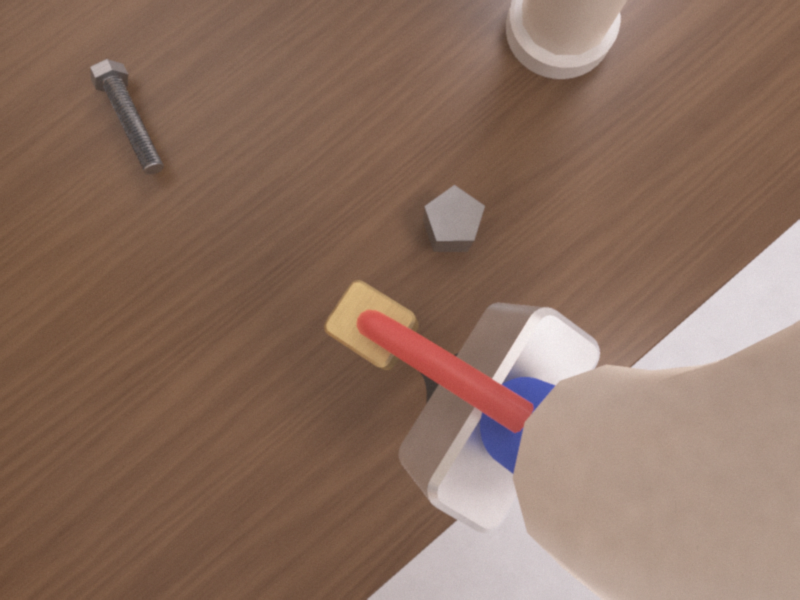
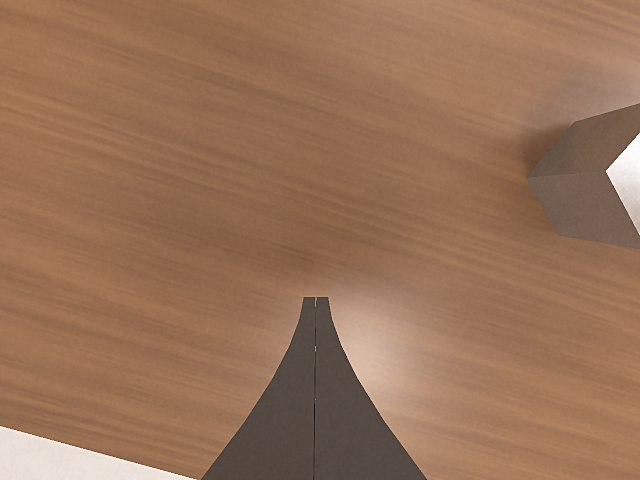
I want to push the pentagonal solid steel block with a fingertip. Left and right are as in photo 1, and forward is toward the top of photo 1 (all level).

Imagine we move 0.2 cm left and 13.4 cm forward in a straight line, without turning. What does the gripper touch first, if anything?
The pentagonal solid steel block
